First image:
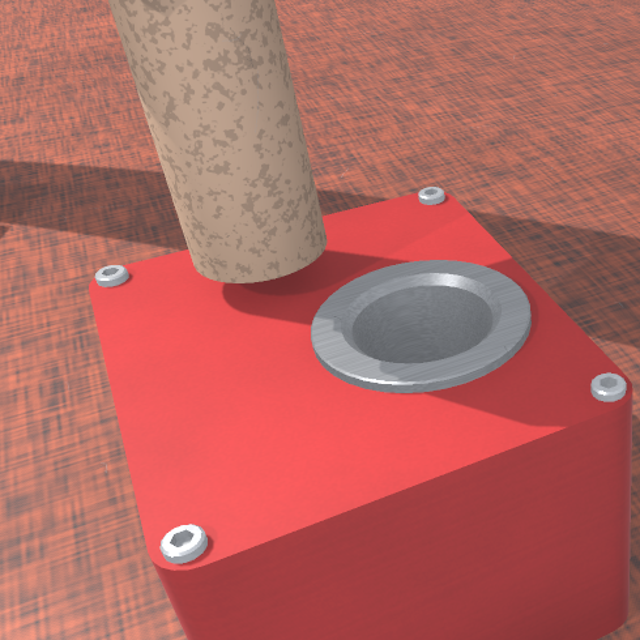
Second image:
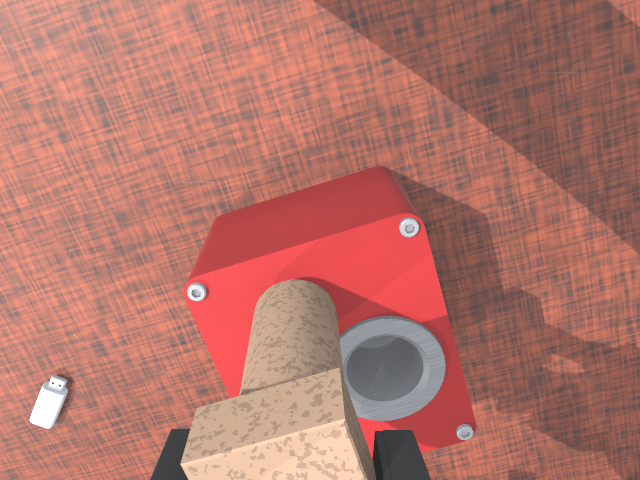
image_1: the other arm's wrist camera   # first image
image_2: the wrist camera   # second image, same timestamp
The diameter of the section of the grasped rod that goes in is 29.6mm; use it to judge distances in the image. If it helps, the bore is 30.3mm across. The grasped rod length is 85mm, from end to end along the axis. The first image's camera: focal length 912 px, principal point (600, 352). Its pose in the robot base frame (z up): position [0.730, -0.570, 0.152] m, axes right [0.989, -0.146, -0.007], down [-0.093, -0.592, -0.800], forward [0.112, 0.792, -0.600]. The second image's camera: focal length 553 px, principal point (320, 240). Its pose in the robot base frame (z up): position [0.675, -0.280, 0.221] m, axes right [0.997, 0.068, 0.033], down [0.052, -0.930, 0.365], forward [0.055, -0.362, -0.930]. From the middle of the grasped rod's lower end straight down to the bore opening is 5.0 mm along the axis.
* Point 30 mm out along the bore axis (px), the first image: (402, 189)
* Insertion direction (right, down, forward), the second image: [-0.03, -0.36, 0.93]

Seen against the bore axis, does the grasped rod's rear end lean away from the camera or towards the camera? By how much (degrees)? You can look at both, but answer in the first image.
Away, 1°

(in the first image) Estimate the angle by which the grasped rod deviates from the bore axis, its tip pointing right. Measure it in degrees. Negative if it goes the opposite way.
0

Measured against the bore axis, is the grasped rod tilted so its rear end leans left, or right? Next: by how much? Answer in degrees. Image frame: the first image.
0°
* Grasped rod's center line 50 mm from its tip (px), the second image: (292, 404)
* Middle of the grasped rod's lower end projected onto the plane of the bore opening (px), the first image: (266, 268)
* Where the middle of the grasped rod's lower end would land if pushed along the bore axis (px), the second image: (295, 310)
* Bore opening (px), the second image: (385, 372)
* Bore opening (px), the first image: (421, 315)
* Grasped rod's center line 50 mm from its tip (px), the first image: (201, 28)
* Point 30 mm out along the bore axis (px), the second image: (398, 424)
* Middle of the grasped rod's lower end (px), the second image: (295, 317)

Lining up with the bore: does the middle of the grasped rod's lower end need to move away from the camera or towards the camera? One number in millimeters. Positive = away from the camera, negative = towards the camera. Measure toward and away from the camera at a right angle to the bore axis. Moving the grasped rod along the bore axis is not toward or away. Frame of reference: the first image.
-31.6

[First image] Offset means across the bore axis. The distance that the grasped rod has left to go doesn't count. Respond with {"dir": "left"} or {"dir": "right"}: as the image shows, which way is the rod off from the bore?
{"dir": "left"}

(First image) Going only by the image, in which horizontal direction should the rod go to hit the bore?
Rightward
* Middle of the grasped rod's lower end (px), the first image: (261, 249)
